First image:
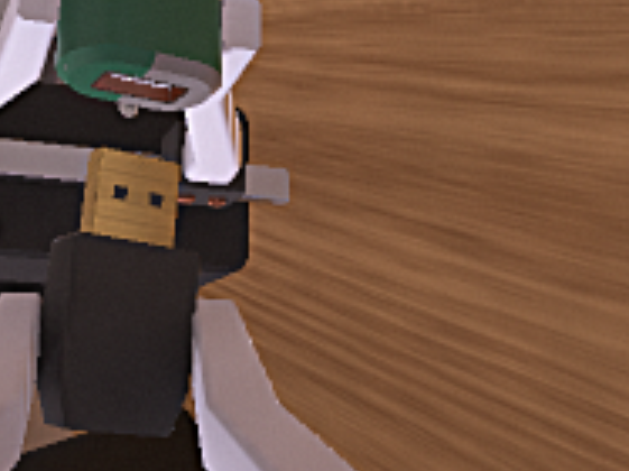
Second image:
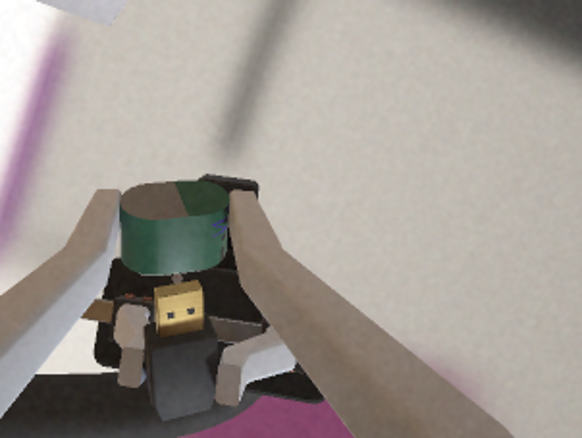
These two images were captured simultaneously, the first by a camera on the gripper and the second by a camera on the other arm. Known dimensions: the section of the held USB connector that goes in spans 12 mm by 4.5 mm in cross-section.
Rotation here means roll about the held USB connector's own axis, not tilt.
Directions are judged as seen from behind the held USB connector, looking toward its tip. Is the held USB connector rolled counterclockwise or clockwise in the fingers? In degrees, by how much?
25° clockwise
